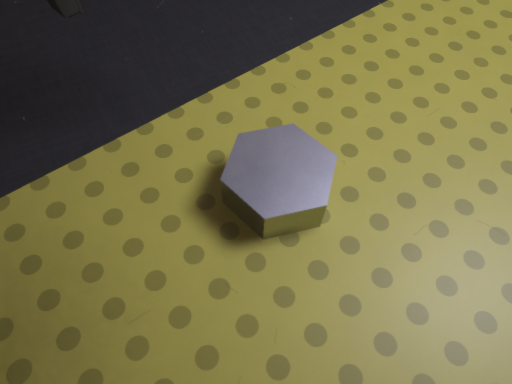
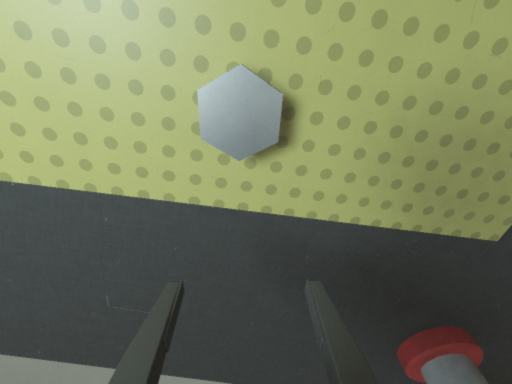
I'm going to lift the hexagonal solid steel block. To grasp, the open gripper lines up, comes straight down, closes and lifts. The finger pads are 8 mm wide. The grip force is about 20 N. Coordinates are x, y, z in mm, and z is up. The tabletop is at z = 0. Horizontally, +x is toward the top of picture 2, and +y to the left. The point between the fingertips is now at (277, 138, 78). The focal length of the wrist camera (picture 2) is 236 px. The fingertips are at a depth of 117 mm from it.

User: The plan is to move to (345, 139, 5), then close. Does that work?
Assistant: Yes

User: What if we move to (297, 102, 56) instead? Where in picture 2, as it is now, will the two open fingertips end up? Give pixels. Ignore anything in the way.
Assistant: (257, 223) and (367, 224)

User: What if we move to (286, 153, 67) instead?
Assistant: (157, 255) and (275, 255)

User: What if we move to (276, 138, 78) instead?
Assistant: (183, 286) and (305, 285)

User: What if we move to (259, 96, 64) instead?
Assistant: (266, 284) and (368, 283)
